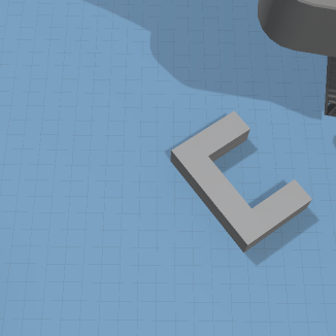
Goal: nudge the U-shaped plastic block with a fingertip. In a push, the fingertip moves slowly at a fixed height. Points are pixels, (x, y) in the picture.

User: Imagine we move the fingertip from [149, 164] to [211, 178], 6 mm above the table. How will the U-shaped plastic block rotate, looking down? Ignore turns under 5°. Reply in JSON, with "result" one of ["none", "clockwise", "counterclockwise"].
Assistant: {"result": "clockwise"}
